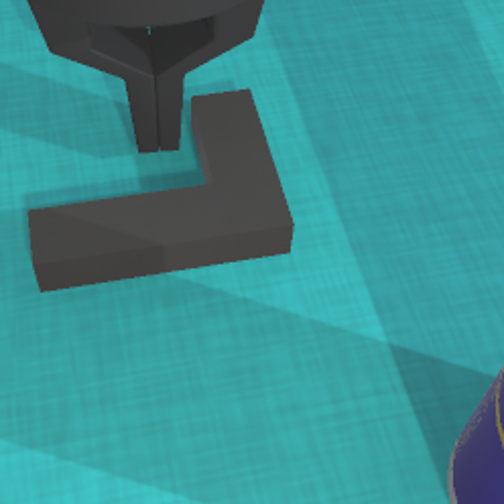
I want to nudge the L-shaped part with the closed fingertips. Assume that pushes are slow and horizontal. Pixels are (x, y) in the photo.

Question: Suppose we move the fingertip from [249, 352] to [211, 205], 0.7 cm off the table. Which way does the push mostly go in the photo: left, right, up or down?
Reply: up

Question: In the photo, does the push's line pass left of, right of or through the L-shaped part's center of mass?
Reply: Right of it

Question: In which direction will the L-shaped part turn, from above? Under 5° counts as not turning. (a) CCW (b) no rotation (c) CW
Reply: a
